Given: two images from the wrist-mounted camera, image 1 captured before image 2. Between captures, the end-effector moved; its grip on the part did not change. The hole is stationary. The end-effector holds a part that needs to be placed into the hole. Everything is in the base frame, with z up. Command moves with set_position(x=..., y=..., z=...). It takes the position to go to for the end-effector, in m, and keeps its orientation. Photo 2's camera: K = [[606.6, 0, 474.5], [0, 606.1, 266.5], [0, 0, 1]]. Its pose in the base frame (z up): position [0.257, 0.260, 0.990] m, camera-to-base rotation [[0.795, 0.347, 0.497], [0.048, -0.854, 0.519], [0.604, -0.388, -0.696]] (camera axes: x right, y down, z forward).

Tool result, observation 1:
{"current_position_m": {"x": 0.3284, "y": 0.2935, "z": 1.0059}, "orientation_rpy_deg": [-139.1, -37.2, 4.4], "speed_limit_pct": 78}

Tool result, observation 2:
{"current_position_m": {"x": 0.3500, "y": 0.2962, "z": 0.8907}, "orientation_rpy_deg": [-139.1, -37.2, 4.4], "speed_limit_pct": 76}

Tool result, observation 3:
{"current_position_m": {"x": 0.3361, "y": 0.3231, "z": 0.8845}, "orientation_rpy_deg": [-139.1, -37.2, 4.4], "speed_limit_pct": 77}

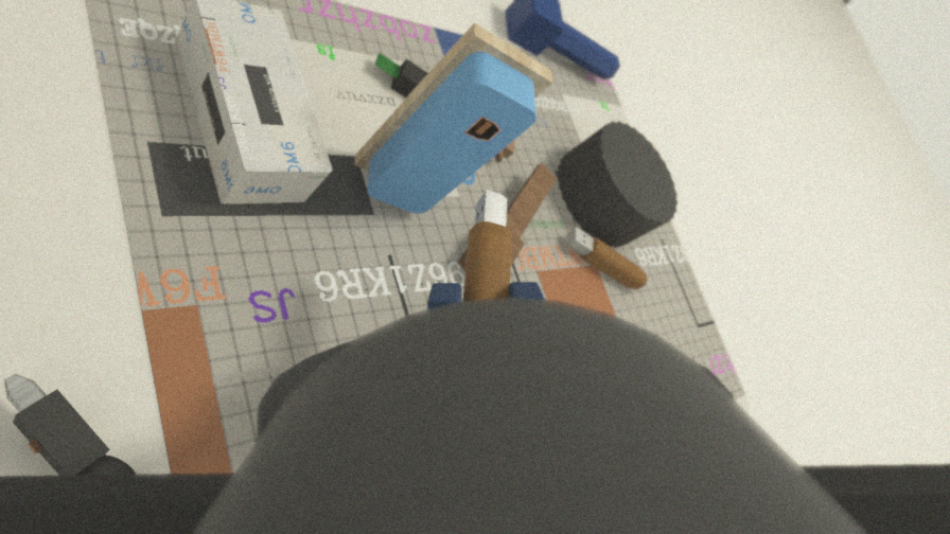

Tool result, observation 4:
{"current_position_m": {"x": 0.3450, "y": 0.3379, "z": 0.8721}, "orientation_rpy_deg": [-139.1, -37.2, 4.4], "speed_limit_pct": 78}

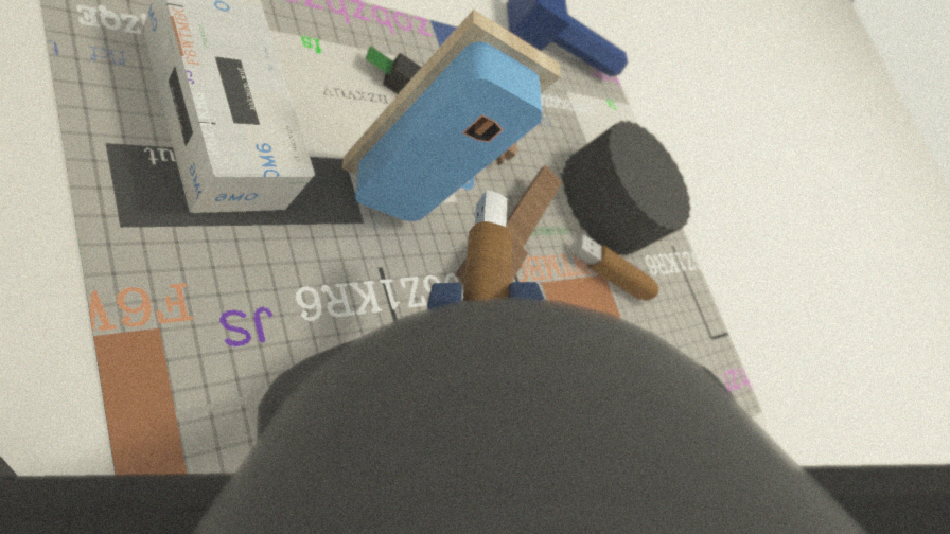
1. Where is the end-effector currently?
{"x": 0.3450, "y": 0.3379, "z": 0.8721}
